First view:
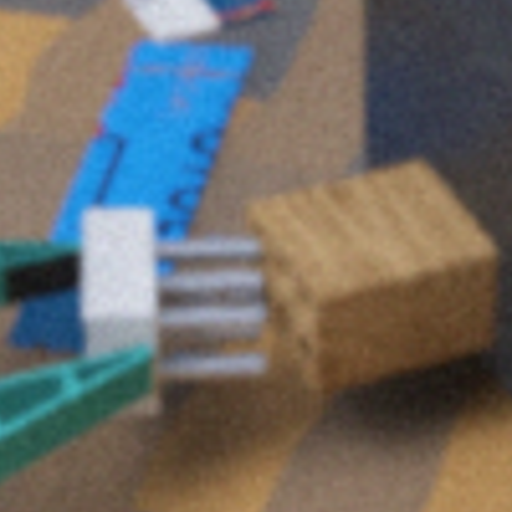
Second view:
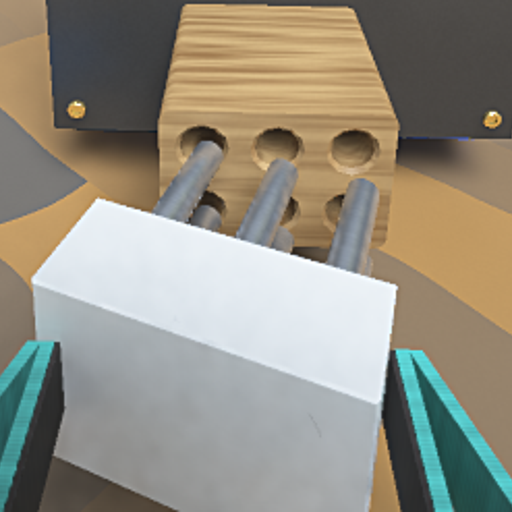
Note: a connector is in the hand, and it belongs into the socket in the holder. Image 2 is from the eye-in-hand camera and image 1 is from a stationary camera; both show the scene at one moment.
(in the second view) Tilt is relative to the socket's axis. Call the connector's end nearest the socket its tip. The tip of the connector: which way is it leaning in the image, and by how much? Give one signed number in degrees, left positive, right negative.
-19°

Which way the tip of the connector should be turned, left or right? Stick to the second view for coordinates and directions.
It should be turned to the left.

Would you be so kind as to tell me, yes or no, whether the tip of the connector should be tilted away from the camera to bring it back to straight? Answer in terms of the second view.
No

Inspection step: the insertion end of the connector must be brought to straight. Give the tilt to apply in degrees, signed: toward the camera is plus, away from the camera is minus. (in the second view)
3°

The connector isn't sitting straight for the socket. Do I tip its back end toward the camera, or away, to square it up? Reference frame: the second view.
Away
